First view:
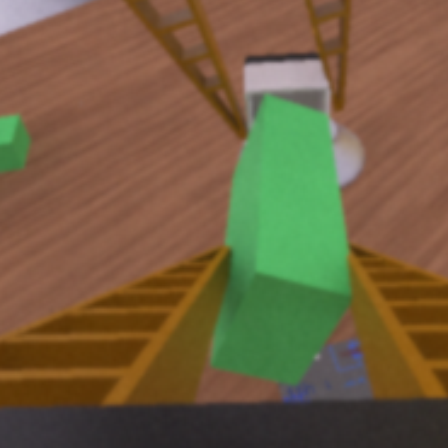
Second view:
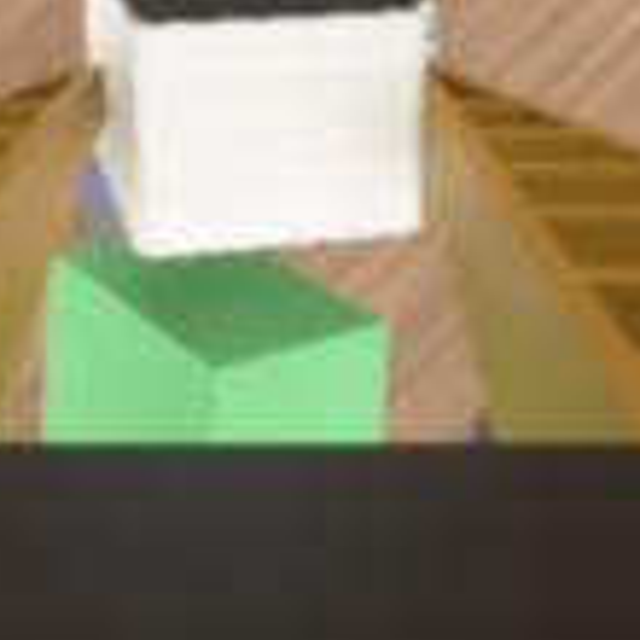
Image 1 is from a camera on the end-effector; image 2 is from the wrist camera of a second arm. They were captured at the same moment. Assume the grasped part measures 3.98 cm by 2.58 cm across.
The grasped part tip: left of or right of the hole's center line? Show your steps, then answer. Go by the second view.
Tip at (211,285), hole at (239,174)
Gap along the axis ≈ 12.8 mm
Pushed straight in, it lands at (211,190)
Its miss has a component of 27.8 px left
Scale that way ≈ 7.67 px/mm
Offset = 27.8 / 7.67 = 3.6 mm
Final answer: left
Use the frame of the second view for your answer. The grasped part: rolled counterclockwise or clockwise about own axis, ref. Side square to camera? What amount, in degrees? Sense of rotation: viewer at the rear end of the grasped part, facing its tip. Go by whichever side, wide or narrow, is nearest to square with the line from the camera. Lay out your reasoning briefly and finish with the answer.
Across its tip, its midline runs from (125,305) to (290,266)
Square to the camera, that would run from (112,279) to (310,289)
So it's rolled about 36° clockwise
Final answer: 36° clockwise
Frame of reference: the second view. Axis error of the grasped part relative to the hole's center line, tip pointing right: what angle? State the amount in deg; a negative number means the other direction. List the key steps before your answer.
Tip at (211,285)
10 mm back along its center line: (207,357)
If it were straight, that would be at (212,356)
The difference has a component of 4.7 px left
At about 7.64 px/mm, that's 4.7 / 7.64 = 0.6 mm
Its rear end leans asin(0.6 / 10) = 3° that way, so its tip points right
Final answer: 3
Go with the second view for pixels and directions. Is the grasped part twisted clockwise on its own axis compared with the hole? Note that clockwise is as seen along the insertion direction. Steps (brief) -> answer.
Across its tip, its midline runs from (125,305) to (290,266)
Matched to the hole, that would run from (112,289) to (307,280)
So it's rolled about 22° clockwise
Final answer: yes
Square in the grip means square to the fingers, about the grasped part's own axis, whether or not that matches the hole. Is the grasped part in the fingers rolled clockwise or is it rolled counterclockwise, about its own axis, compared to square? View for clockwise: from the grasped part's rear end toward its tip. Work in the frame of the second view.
clockwise
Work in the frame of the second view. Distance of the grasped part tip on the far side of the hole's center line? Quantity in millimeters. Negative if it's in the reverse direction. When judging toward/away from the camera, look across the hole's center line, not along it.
-6.1
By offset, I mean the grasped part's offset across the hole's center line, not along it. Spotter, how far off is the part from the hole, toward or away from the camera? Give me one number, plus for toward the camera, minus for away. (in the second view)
+6.1 mm
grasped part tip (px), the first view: (279,146)
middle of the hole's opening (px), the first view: (288,140)
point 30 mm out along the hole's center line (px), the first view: (294,180)
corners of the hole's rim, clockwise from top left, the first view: (250,95), (324,91), (322,179), (257,183)
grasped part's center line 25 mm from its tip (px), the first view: (278,181)
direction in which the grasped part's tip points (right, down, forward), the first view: [-0.01, -0.61, 0.80]
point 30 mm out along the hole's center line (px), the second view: (239,384)
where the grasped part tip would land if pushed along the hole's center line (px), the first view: (277,130)
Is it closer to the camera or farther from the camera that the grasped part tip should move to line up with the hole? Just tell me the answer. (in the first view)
farther
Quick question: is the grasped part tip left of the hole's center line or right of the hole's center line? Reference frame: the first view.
left
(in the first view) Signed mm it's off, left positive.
4.4 mm
